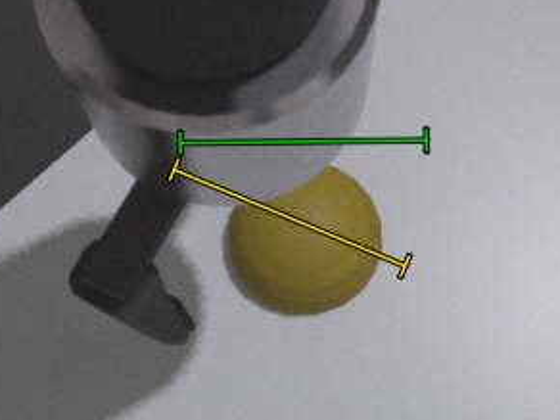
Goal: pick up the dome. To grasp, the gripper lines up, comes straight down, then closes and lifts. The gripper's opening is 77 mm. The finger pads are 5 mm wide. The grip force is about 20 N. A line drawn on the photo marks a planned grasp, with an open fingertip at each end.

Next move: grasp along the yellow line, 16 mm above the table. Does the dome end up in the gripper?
No
